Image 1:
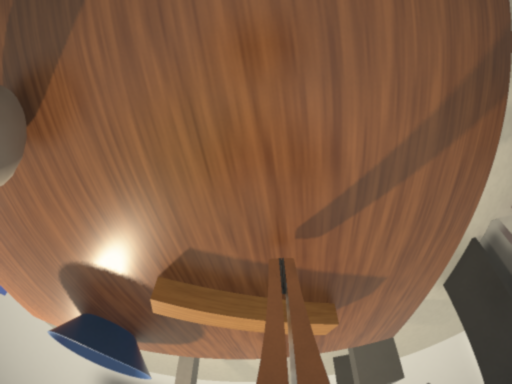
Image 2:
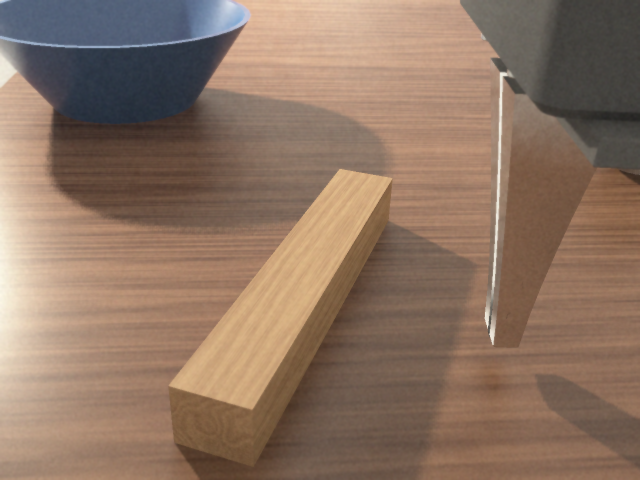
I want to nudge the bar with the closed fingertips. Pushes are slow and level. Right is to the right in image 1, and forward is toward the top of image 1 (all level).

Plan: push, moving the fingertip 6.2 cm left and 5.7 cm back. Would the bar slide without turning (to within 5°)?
No

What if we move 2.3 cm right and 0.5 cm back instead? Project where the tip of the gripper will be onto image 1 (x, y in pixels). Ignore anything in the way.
[317, 266]
